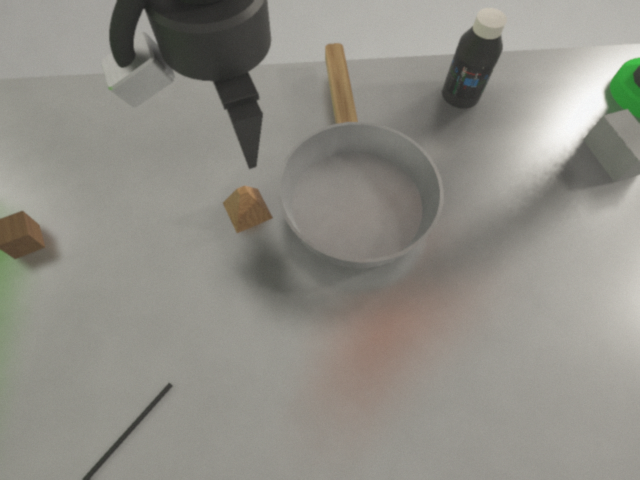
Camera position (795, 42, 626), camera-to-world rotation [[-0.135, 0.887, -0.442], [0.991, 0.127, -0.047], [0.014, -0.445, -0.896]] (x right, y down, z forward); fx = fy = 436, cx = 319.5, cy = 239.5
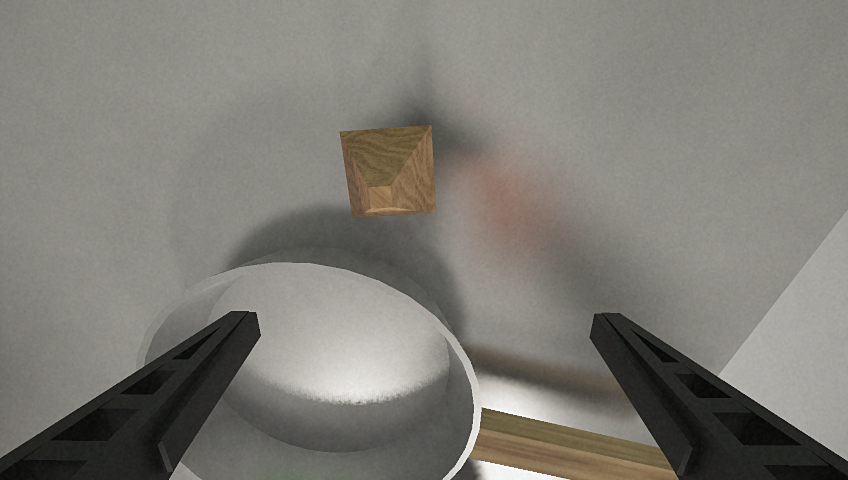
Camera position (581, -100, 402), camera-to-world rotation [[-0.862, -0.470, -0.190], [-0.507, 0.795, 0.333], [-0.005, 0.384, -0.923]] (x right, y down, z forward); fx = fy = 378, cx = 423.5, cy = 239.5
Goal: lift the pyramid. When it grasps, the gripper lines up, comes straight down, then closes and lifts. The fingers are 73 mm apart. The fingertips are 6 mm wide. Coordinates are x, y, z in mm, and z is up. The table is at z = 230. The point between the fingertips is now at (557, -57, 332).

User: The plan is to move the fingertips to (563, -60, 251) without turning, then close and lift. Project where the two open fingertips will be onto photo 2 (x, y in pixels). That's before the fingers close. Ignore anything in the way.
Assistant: (327, 196) and (504, 197)

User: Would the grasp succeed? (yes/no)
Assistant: yes

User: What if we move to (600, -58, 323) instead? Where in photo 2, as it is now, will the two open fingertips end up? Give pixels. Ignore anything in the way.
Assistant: (90, 213) and (421, 215)

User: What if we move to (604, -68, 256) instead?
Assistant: (233, 128) and (429, 128)

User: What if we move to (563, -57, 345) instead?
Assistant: (197, 347) and (590, 350)

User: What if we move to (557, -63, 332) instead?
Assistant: (269, 304) and (608, 306)
